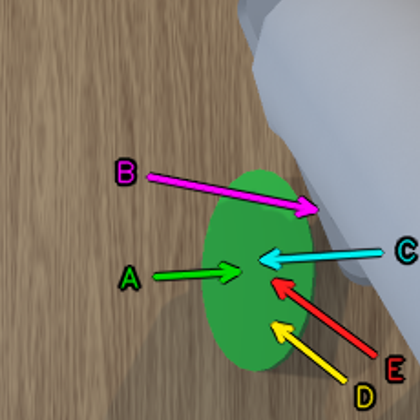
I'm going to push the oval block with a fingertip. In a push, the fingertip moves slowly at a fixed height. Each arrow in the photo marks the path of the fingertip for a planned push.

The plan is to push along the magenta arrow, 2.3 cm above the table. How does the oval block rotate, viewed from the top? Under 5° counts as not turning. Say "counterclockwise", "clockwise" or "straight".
clockwise
